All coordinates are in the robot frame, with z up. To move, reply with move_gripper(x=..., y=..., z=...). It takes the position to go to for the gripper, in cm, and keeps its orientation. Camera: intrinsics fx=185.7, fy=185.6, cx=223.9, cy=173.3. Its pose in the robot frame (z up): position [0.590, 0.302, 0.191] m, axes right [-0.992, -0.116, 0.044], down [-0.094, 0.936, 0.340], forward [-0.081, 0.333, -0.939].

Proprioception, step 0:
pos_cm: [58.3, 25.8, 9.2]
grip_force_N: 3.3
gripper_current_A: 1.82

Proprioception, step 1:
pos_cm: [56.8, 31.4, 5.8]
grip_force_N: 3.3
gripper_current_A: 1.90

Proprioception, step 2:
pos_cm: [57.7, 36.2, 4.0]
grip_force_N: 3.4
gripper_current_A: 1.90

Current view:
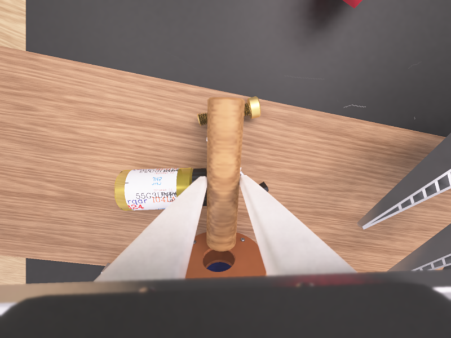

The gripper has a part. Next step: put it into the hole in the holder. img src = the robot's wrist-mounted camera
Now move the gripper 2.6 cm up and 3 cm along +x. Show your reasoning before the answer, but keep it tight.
Now at [57.7, 36.2, 4.0]
Move by [3.0, 0.0, 2.6]
x: 57.7 + 3.0 = 60.7
y: 36.2 + 0.0 = 36.2
z: 4.0 + 2.6 = 6.6
So: move_gripper(x=60.7, y=36.2, z=6.6)
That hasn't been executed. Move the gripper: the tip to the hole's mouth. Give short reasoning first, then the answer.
Now at [57.7, 36.2, 4.0]
Move by [0.2, 0.9, 1.1]
x: 57.7 + 0.2 = 57.9
y: 36.2 + 0.9 = 37.1
z: 4.0 + 1.1 = 5.1
So: move_gripper(x=57.9, y=37.1, z=5.1)
